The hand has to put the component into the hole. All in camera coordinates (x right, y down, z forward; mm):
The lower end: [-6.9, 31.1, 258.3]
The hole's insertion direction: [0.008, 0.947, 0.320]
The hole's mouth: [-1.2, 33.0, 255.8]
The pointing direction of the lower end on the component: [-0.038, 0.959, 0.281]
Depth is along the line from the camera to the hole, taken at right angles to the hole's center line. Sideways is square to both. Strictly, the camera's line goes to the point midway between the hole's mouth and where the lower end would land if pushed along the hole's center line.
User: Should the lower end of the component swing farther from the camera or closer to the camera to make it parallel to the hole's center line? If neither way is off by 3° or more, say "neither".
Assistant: neither
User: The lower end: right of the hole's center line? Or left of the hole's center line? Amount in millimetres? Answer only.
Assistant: left, 5.6 mm
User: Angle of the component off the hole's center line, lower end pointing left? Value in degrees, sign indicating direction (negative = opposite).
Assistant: +3
